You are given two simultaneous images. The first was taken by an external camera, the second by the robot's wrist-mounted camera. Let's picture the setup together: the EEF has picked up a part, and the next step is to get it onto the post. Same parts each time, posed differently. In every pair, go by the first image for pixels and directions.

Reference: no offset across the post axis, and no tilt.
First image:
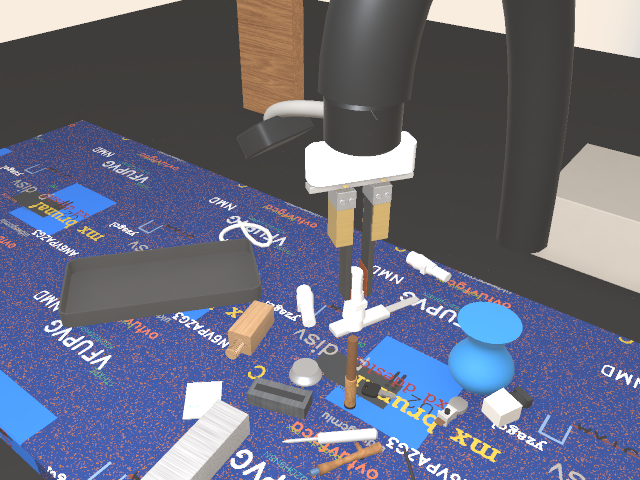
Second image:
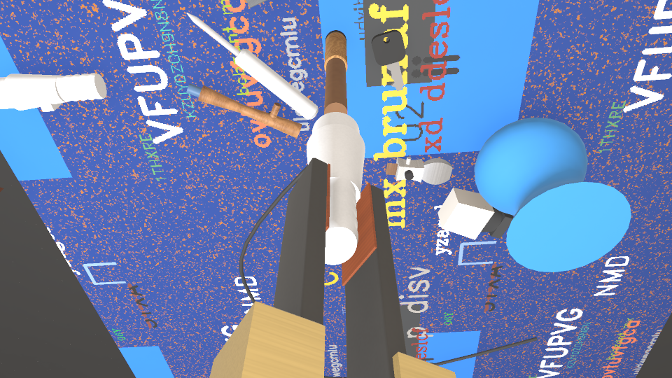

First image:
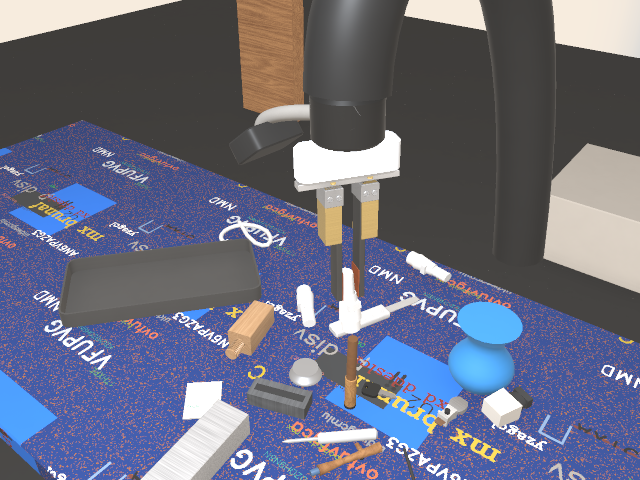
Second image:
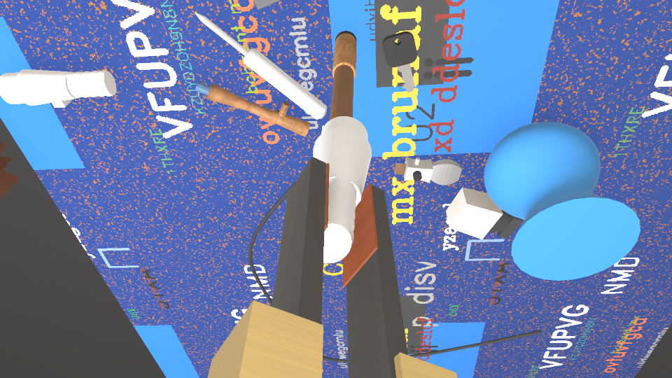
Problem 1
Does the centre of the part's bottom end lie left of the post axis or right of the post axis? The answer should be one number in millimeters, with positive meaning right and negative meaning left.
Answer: -2.1
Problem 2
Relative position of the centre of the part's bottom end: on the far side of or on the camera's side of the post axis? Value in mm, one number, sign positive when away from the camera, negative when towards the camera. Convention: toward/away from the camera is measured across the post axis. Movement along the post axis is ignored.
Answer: 4.0

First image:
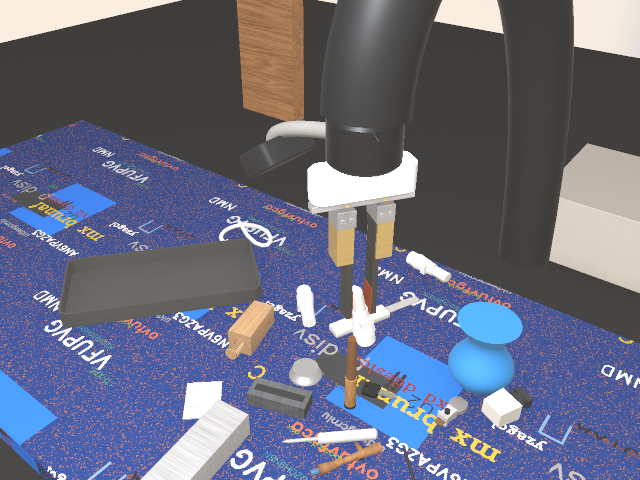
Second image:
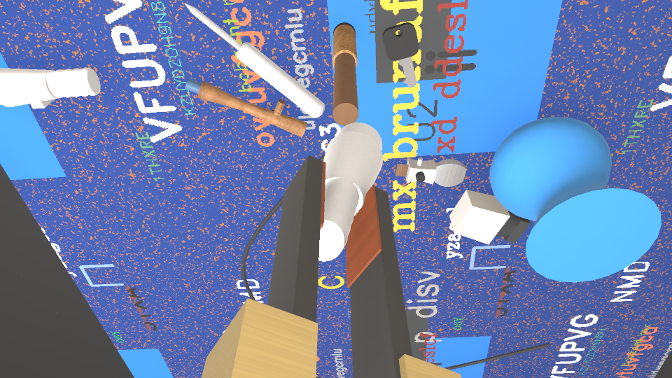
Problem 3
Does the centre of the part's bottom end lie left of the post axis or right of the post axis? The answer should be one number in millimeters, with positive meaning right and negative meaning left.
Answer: 13.2
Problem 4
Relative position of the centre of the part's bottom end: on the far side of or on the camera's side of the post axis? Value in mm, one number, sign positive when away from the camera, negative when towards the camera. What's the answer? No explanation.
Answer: -2.8

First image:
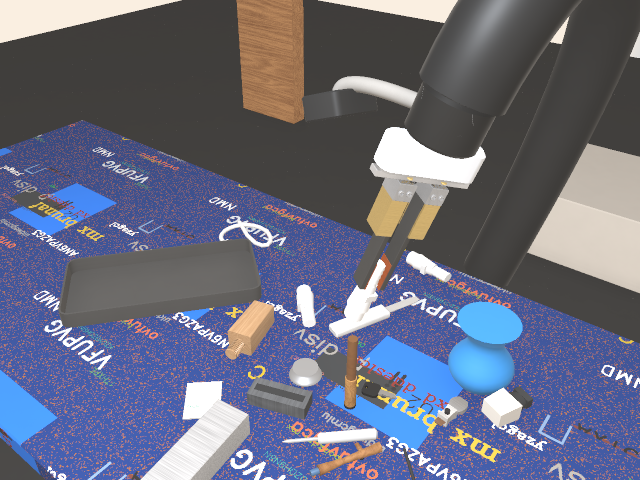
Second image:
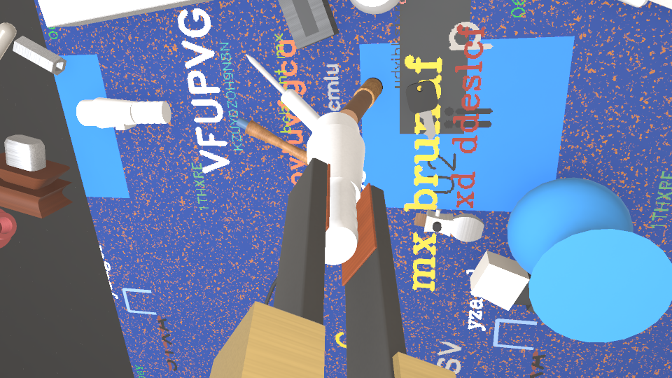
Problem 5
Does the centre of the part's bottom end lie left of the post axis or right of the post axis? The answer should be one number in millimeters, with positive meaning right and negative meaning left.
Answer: -0.8
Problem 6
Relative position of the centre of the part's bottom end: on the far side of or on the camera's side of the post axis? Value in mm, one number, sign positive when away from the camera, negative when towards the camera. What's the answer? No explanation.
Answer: 1.6
